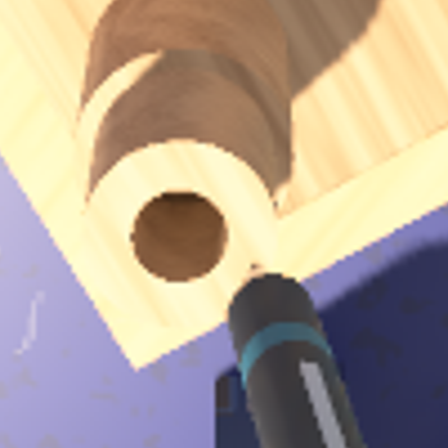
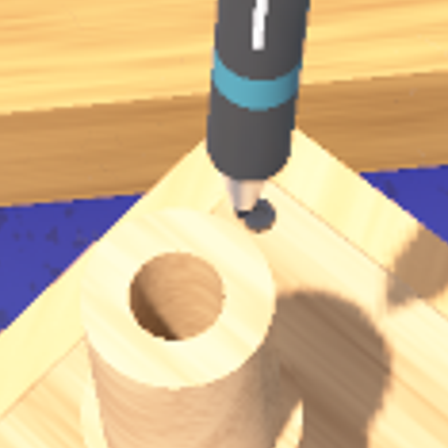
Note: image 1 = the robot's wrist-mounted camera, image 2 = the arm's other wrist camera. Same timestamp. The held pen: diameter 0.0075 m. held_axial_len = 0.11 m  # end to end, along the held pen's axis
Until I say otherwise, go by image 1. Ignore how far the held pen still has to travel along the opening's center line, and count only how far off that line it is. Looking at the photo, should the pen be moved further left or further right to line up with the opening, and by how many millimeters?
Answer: Further left, 6.9 mm
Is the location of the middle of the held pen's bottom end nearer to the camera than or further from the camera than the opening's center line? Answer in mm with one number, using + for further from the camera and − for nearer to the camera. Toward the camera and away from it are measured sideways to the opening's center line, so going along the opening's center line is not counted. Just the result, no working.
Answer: -0.5
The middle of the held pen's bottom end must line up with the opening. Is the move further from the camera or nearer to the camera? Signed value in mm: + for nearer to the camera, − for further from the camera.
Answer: -0.5
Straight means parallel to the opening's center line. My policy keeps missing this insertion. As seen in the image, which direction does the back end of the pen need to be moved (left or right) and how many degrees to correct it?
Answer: Left, 6 degrees
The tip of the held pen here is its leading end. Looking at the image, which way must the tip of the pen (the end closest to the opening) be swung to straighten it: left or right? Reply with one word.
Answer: right
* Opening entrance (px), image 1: (179, 236)
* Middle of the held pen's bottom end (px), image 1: (254, 266)
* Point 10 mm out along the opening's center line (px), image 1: (177, 274)
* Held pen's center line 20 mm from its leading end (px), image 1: (282, 351)
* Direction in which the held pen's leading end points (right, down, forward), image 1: [0.00, -0.49, 0.87]
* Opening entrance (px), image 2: (176, 295)
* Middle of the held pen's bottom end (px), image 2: (240, 217)
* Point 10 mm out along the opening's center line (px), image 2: (169, 240)
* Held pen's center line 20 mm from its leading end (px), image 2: (254, 90)
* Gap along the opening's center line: 9.5 mm
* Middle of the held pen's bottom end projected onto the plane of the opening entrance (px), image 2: (245, 270)
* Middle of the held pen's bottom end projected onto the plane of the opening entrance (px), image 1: (254, 230)
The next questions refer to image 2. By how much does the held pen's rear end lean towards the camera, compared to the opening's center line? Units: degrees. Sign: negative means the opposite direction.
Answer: -1
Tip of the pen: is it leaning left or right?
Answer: Left.
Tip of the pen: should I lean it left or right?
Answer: Right.
